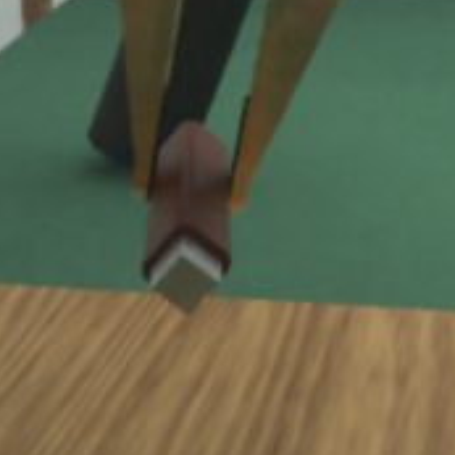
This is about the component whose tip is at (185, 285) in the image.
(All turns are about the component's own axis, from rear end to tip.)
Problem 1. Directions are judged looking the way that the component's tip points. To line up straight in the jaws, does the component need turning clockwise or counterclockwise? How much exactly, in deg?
Clockwise, 29 degrees

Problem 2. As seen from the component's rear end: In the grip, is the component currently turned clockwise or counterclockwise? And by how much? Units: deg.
Counterclockwise, 29 degrees

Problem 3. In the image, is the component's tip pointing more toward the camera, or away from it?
Toward
